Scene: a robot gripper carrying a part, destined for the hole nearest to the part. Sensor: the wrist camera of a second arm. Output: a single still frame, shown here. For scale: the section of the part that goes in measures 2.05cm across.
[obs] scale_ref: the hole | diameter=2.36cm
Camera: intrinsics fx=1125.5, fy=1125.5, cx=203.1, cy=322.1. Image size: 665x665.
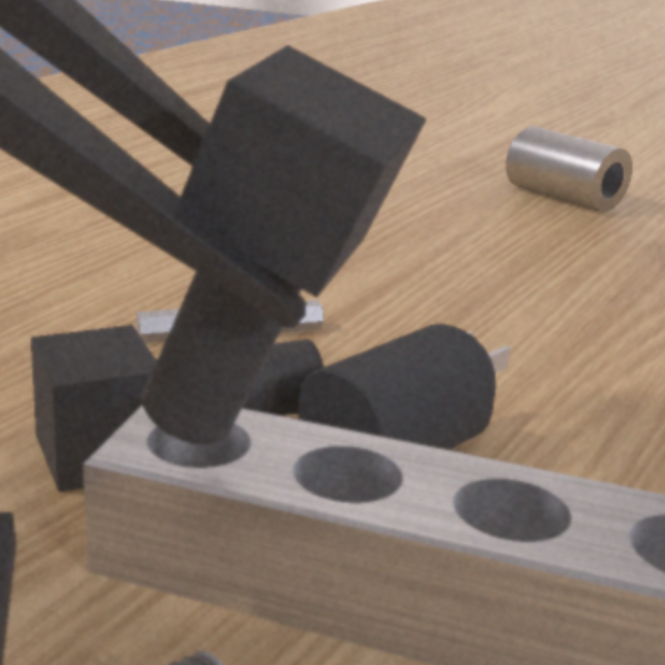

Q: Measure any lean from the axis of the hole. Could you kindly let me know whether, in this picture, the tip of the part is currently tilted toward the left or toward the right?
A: The tip is tilted toward the left.
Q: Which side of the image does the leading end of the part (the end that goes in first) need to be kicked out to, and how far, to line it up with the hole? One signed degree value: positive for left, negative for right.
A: -20°
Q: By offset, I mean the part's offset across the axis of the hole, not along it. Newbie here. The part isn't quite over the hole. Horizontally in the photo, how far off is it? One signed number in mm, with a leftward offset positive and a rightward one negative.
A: +2.7 mm
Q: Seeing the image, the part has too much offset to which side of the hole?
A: The left
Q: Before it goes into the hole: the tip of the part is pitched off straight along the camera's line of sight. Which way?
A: Away from the lens
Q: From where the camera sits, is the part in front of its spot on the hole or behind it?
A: in front
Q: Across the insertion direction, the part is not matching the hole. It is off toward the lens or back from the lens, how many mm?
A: Toward the lens, 8.3 mm.
